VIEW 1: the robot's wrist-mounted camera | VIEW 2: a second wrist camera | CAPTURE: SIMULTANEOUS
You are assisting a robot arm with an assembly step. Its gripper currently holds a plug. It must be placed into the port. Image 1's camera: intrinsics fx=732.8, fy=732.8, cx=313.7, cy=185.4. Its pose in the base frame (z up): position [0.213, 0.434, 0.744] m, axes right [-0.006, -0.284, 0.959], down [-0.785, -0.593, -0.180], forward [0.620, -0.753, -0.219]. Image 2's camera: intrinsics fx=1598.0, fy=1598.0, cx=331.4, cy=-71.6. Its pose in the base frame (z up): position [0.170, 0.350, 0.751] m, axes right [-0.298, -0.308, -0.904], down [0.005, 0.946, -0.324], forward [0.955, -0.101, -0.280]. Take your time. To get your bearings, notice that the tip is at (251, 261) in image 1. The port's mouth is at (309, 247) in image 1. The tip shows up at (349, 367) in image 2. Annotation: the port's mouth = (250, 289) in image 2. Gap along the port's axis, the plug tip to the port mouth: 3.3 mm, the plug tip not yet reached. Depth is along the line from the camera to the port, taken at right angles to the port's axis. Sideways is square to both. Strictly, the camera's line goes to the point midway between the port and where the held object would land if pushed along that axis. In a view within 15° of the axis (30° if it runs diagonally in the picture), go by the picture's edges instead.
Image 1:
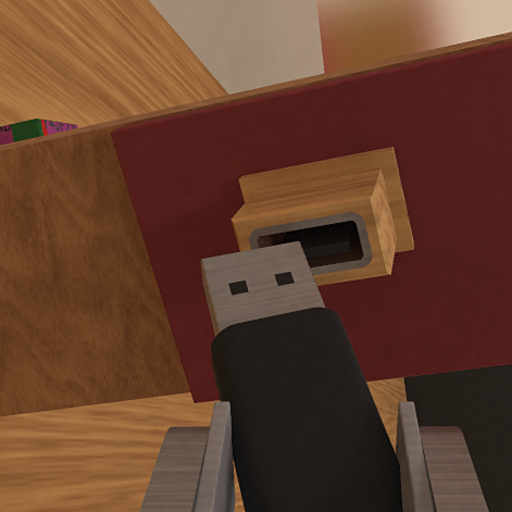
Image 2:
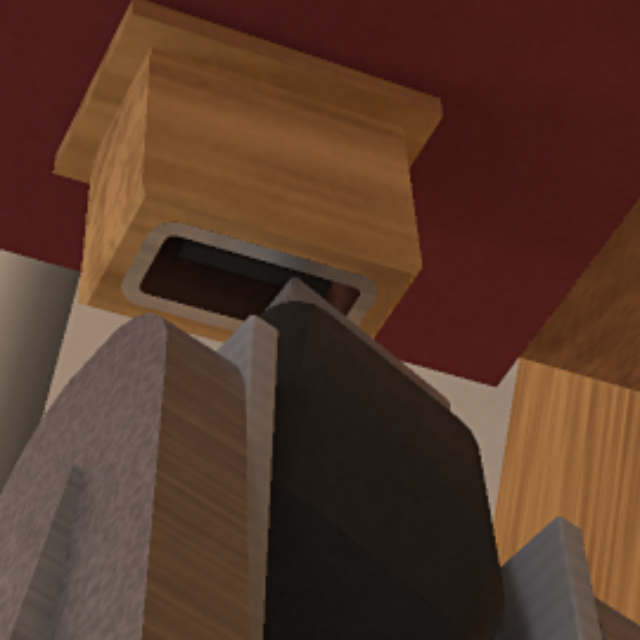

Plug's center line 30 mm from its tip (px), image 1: (324, 494)
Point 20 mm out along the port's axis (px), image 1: (274, 322)
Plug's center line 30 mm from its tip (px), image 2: (330, 558)
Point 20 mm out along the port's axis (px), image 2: (256, 590)
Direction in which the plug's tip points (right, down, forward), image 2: [0.04, 0.01, 1.00]
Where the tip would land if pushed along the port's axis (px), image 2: (345, 324)
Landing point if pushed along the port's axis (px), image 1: (257, 251)
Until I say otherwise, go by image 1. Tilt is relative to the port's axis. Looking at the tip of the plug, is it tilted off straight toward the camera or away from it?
Toward
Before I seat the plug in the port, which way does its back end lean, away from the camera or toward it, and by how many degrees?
Away from the camera, by 10 degrees.
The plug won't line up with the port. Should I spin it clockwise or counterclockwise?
Spin it 14° counterclockwise.
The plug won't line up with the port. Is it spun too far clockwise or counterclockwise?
It's spun 14° too far clockwise.
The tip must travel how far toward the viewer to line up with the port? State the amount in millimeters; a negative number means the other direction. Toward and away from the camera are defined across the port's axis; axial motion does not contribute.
+4
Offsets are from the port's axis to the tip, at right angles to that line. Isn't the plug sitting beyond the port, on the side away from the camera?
Yes
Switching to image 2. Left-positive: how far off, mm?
-6 mm
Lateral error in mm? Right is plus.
6 mm
